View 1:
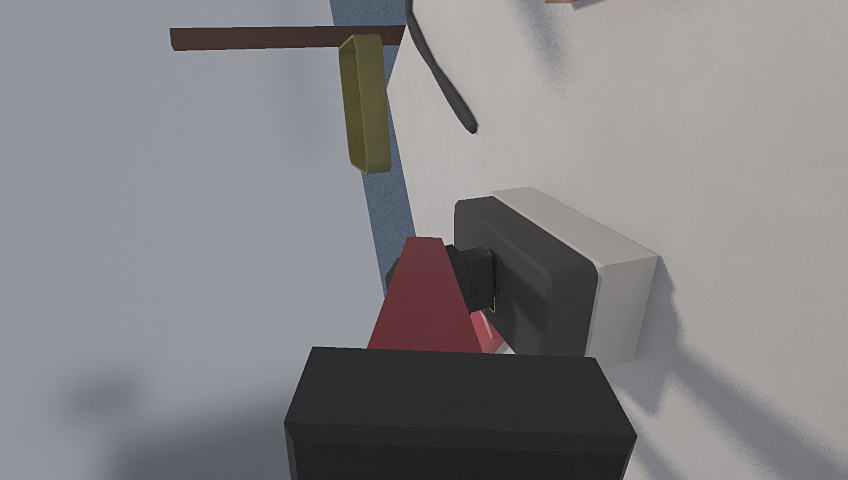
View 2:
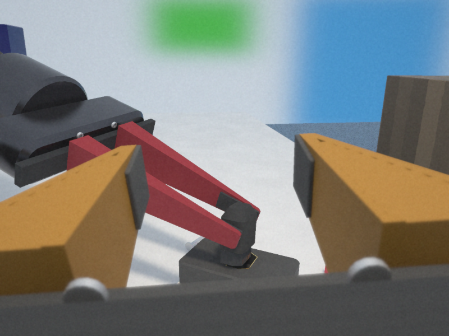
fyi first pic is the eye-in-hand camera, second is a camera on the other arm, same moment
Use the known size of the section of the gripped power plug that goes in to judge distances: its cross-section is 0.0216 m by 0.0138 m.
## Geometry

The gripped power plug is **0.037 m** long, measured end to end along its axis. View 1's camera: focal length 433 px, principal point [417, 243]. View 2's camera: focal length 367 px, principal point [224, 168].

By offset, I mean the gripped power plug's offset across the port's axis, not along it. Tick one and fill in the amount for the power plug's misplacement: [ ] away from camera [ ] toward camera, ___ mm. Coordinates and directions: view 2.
Toward camera, 3 mm
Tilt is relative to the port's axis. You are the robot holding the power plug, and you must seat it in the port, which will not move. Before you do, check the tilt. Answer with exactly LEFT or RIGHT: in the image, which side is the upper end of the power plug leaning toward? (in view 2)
RIGHT
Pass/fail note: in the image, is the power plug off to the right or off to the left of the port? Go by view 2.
Off to the left
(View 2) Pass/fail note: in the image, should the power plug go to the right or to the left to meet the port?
To the right
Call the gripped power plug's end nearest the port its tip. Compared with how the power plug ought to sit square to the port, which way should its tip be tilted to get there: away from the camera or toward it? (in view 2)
Away from the camera
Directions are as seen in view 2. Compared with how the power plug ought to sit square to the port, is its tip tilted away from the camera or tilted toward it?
Toward it
